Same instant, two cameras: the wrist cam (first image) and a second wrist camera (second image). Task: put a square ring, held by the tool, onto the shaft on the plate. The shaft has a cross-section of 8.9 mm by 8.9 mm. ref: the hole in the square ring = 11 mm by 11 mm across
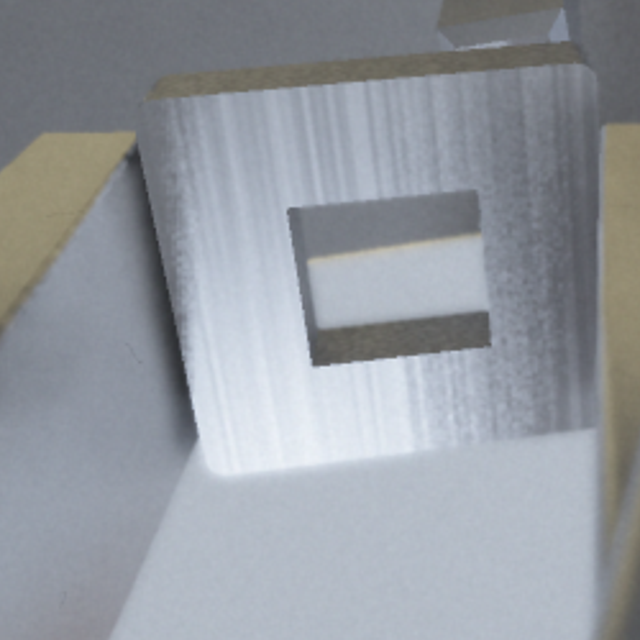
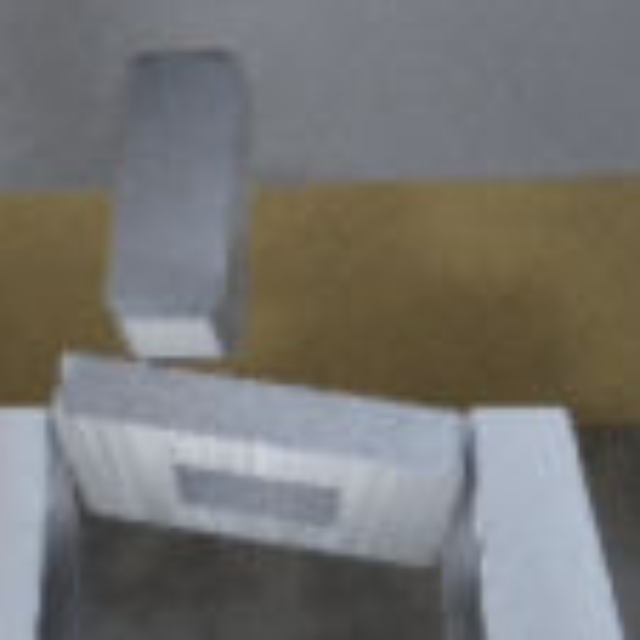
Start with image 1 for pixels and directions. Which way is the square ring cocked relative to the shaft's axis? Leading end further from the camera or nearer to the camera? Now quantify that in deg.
7 deg further
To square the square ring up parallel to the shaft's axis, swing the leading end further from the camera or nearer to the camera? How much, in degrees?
7 deg nearer
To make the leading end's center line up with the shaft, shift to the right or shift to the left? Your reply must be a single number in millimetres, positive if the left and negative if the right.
-5.9
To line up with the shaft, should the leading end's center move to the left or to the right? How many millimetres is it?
5.9 mm right
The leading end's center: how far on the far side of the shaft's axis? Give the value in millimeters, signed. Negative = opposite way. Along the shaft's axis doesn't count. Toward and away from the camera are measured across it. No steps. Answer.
7.7
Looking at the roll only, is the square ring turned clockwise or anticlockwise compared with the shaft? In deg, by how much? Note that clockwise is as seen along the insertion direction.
8 deg clockwise
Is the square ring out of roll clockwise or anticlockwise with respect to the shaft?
clockwise
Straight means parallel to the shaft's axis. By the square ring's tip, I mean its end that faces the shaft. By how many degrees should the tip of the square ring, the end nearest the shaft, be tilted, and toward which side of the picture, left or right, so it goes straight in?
5° to the right
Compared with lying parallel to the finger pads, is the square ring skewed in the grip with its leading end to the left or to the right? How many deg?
9 deg left
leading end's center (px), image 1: (395, 245)
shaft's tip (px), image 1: (511, 82)
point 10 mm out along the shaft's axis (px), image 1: (505, 157)
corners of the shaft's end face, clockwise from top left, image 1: (455, 48), (548, 33), (565, 115), (476, 129)
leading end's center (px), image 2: (266, 436)
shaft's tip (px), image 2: (173, 339)
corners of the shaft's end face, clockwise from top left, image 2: (122, 320), (208, 319), (222, 357), (139, 358)
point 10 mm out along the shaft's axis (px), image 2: (163, 464)
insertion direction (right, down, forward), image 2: [0.05, -0.86, 0.50]
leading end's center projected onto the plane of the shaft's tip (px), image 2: (272, 306)
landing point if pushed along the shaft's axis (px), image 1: (414, 162)
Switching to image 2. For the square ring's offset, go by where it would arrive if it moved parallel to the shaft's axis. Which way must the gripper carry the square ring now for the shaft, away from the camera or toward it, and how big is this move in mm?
Away from the camera, 6.5 mm.
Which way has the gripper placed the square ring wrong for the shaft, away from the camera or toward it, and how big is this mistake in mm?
Toward the camera, 6.5 mm.
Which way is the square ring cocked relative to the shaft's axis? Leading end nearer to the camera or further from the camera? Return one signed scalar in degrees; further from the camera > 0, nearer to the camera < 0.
-6
